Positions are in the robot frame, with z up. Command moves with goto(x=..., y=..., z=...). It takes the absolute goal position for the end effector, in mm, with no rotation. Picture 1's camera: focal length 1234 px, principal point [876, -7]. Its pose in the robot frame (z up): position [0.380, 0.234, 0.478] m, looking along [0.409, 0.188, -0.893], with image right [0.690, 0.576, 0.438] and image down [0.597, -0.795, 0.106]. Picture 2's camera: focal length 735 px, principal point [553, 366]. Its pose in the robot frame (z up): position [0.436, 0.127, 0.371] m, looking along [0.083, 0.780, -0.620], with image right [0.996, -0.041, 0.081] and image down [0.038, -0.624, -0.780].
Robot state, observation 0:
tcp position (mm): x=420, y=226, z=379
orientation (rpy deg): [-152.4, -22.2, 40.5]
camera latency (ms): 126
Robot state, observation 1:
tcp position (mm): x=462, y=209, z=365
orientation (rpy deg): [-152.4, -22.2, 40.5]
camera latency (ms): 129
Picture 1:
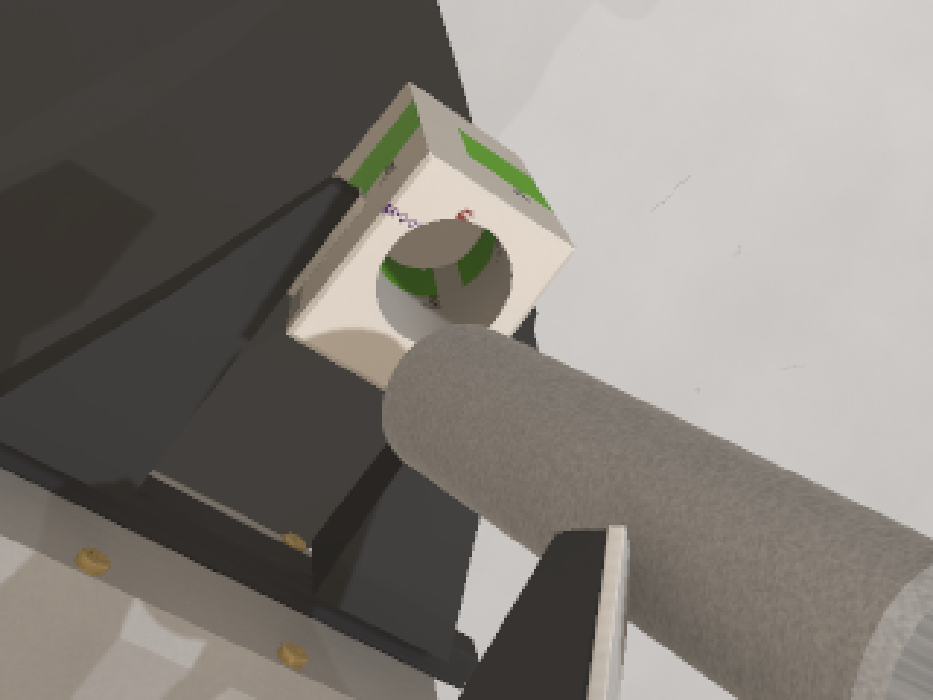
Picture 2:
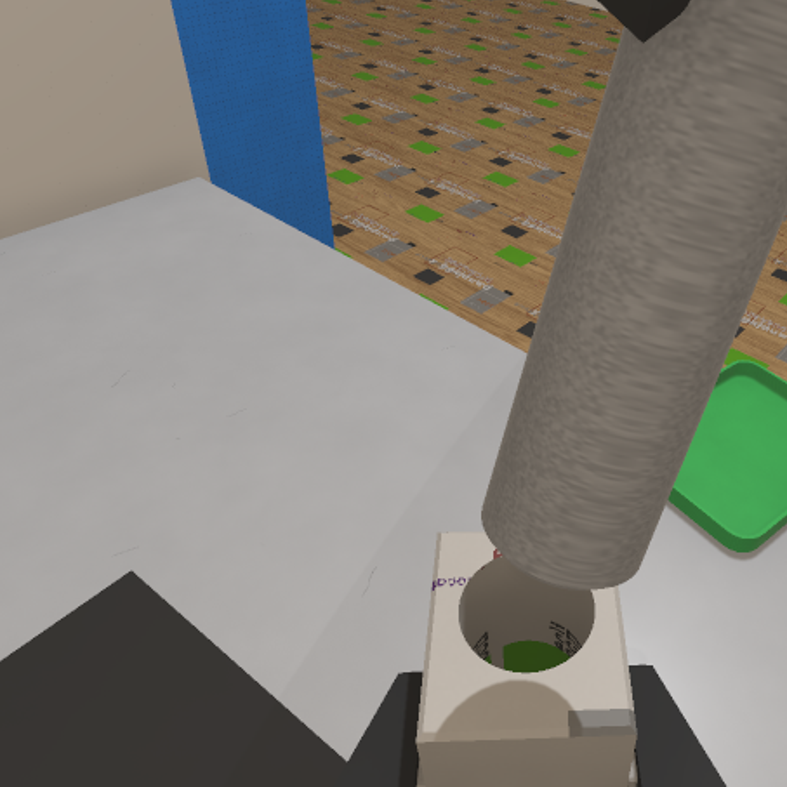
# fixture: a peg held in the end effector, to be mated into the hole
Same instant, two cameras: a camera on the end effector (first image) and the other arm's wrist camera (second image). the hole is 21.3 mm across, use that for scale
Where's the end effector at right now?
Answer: x=462, y=209, z=365
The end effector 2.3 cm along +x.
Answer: goto(x=485, y=209, z=365)
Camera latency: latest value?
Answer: 129 ms
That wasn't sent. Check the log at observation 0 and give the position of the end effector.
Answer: x=420, y=226, z=379
